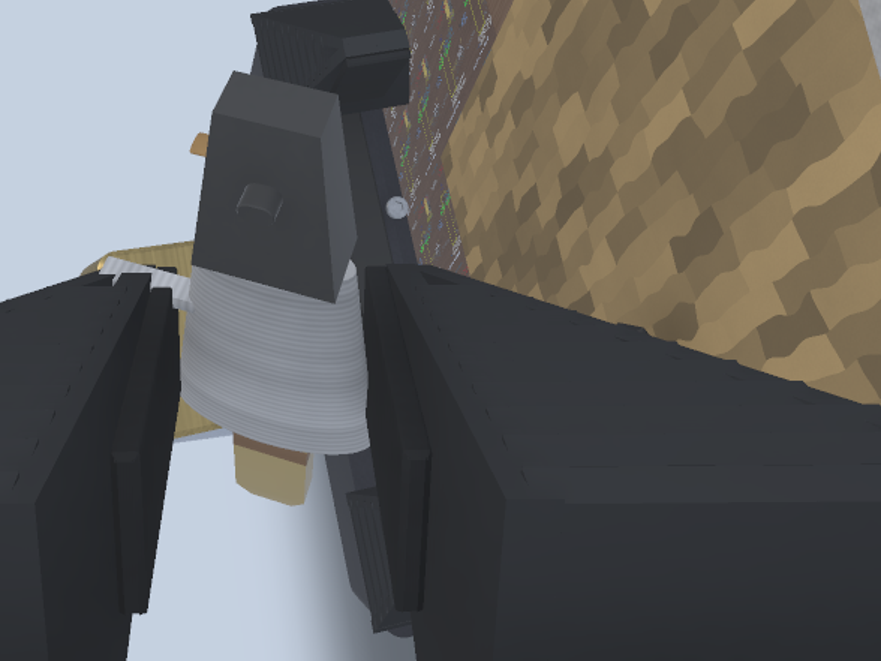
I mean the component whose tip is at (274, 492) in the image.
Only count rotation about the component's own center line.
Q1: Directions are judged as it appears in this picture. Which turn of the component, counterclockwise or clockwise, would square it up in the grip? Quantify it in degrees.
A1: 18° counterclockwise

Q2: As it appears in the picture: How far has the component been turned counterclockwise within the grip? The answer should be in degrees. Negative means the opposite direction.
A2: -18
